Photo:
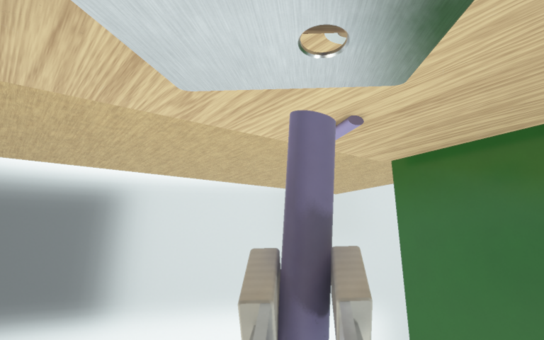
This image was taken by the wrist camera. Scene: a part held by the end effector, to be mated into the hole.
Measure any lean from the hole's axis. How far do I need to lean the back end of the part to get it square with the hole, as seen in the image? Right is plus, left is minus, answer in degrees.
4°
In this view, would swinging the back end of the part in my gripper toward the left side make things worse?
Yes
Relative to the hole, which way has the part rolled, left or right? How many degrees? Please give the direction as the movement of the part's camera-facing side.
Left, 22 degrees
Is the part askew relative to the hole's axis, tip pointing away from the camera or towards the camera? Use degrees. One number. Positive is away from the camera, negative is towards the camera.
1
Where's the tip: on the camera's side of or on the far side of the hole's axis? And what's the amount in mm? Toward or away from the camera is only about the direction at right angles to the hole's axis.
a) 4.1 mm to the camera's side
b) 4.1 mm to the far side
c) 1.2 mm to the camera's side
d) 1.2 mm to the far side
a
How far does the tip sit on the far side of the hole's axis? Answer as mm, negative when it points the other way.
-4.1
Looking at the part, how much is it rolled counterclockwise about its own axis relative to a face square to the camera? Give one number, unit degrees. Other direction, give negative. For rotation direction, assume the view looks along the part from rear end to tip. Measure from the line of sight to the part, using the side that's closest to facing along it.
22
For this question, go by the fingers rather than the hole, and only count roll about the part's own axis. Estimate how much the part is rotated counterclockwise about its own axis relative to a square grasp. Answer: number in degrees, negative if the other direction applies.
22
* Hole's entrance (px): (323,43)
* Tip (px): (313,119)
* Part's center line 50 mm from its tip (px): (306,290)
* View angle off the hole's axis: 66 degrees
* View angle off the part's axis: 77 degrees
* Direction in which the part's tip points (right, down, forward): [0.05, -0.98, 0.21]
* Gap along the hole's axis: 26.8 mm
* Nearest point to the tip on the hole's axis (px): (326,121)
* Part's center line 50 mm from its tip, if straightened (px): (318,290)
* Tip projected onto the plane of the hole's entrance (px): (311,38)
